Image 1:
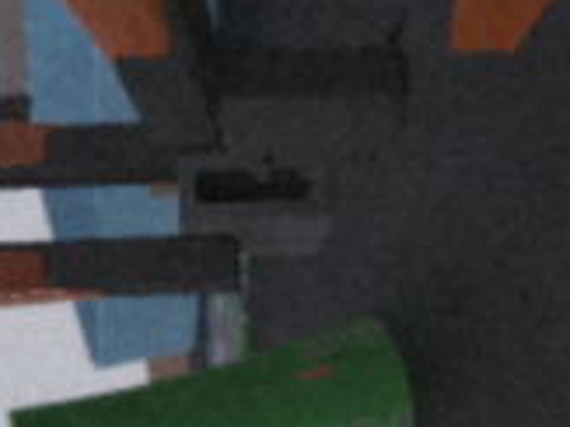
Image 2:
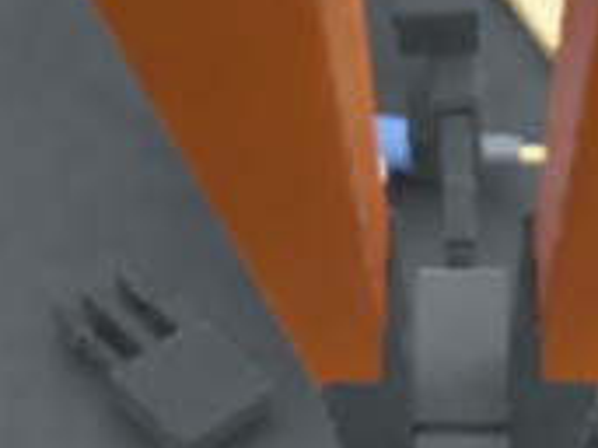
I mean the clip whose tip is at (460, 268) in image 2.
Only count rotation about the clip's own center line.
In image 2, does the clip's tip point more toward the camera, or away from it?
Toward
